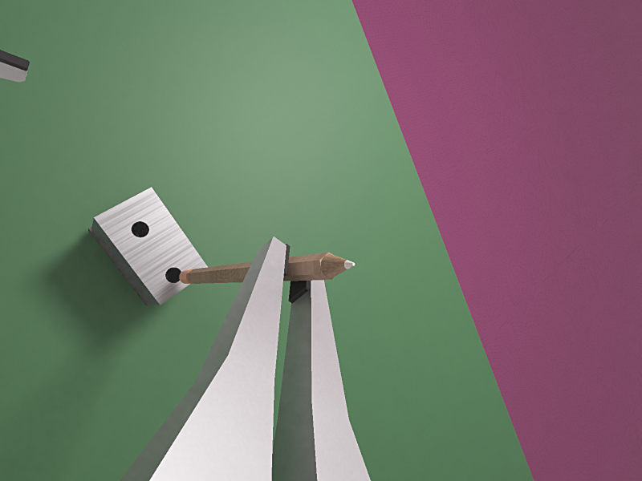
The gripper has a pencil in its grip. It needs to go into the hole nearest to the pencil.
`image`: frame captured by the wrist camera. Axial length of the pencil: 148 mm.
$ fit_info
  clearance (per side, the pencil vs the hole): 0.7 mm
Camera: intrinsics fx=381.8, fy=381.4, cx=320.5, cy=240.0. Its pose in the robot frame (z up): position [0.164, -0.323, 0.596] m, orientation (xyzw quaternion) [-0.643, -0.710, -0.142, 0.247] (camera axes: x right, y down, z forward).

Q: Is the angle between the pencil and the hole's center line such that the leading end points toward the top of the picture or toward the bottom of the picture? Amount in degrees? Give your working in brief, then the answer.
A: Leading end at [185, 276]
50 mm back along its center line: [218, 274]
If it were straight, that would be at [211, 273]
The difference has a component of 1.1 px toward the bottom of the picture
At about 2.11 px/mm, that's 1.1 / 2.11 = 0.5 mm
Its rear end leans asin(0.5 / 50) = 1° that way, so its leading end points toward the top of the picture
=> up, 1°

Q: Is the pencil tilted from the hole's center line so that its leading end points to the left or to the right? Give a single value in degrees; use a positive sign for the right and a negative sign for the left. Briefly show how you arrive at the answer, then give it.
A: Leading end at [185, 276]
50 mm back along its center line: [218, 274]
If it were straight, that would be at [211, 273]
The difference has a component of 7.3 px to the right
At about 2.09 px/mm, that's 7.3 / 2.09 = 3.5 mm
Its rear end leans asin(3.5 / 50) = 4° that way, so its leading end points to the left
=> -4

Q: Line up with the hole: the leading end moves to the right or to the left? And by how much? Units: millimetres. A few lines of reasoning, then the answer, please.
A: Leading end at [185, 276], hole at [173, 275]
Gap along the axis ≈ 9.8 mm
Pushed straight in, it lands at [182, 277]
Its miss has a component of 8.3 px to the right
Scale that way ≈ 1.74 px/mm
Offset = 8.3 / 1.74 = 4.8 mm
=> left, 4.8 mm

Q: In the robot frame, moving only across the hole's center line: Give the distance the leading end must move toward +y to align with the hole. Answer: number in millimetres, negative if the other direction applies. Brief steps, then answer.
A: Move to the right ≈ -4.8 mm, along [-0.06, 1.00, 0.00]
Move toward the bottom of the picture ≈ -1.3 mm, along [1.00, 0.06, 0.00]
y: -4.8 × 1.0 + -1.3 × 0.06 = -4.9 mm
=> -4.9

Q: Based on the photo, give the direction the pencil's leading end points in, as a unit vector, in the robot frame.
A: [-0.01, -0.07, -1.00]

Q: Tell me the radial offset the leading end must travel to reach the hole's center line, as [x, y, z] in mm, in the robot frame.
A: [-1.1, -4.9, 0.0]
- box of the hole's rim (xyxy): [165, 267, 182, 283]
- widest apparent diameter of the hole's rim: 17 px
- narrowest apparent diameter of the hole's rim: 16 px
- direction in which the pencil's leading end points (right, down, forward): [-0.59, 0.10, 0.80]
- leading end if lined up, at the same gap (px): [177, 274]
